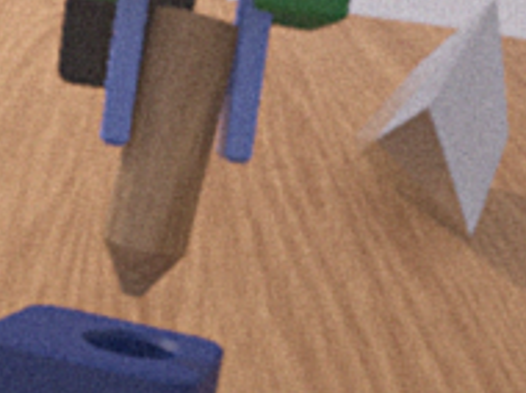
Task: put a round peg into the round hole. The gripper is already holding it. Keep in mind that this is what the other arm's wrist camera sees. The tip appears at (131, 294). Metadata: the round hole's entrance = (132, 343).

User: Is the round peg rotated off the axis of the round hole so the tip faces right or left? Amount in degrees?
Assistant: left, 4 degrees
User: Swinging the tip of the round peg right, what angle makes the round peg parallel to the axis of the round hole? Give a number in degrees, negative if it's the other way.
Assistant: +4
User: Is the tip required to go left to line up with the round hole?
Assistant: no
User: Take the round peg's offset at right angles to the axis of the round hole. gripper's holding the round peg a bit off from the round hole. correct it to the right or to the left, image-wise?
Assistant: to the right
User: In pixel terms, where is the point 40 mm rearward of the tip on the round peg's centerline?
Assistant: (187, 61)
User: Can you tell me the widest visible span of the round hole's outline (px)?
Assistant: 91 px
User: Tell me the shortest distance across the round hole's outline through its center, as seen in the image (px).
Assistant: 22 px
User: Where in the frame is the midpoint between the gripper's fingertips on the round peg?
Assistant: (172, 152)
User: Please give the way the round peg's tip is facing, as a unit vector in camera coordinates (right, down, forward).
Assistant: [-0.23, 0.96, 0.14]
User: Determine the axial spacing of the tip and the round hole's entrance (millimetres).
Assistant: 8.6 mm
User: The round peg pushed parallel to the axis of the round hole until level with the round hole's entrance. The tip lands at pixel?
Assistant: (123, 343)
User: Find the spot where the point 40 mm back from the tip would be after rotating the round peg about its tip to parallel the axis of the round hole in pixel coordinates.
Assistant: (170, 58)
